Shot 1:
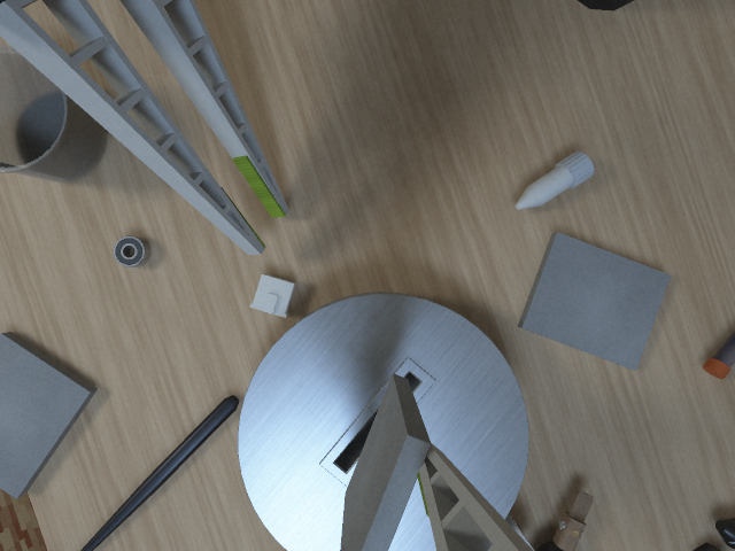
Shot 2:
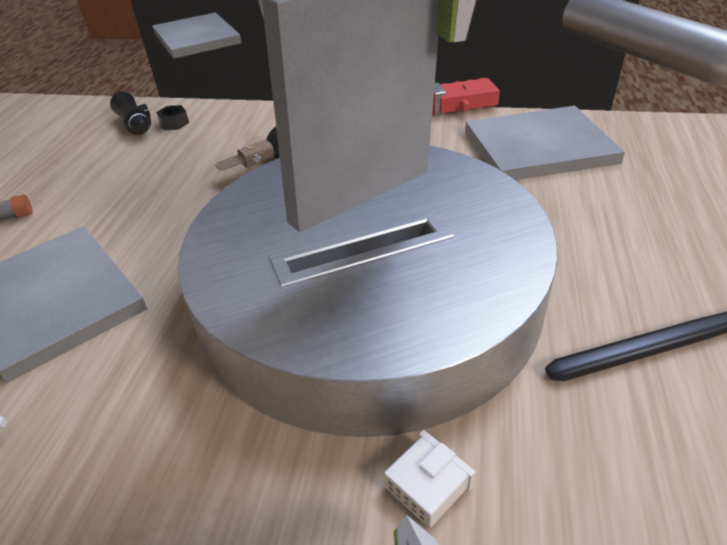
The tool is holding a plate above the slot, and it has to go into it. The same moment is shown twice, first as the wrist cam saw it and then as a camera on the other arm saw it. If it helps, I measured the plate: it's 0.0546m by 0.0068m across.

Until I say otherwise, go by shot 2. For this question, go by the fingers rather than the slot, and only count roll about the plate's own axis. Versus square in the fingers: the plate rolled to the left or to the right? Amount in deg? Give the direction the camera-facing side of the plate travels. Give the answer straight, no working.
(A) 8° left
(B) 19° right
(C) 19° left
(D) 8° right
B
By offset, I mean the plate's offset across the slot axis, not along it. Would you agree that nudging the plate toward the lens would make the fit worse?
Yes
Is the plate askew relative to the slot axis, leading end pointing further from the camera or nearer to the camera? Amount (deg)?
nearer, 1°
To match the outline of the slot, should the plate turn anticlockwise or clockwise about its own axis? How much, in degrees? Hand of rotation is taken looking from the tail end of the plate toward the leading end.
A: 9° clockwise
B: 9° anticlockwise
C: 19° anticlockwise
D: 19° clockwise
D
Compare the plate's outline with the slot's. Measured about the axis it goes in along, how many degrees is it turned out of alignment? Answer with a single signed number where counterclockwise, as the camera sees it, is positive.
+19 degrees
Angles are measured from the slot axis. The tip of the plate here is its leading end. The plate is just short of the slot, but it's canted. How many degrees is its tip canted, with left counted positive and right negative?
+3°
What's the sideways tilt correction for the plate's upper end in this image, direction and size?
Left, 3°
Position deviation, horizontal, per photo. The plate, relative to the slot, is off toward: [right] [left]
Right
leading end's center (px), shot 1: [376, 436]
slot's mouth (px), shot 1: [378, 422]
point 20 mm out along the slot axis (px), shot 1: [380, 437]
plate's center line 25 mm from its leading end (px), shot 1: [378, 463]
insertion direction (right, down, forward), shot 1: [-0.03, 0.01, 1.00]
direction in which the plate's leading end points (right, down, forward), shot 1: [0.00, -0.03, 1.00]
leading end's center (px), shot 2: [361, 196]
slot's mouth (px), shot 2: [361, 245]
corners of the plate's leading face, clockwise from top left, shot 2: [287, 222], [413, 165], [427, 172], [299, 232]
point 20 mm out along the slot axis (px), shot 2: [358, 199]
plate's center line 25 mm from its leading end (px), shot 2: [360, 126]
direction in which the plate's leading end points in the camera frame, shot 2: [0.00, 0.75, 0.66]
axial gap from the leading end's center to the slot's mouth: 22.7 mm
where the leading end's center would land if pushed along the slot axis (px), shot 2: [364, 249]
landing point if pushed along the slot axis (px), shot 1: [373, 418]
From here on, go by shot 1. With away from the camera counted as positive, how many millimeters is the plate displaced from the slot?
-2.0 mm
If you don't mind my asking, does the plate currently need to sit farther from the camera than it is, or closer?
farther
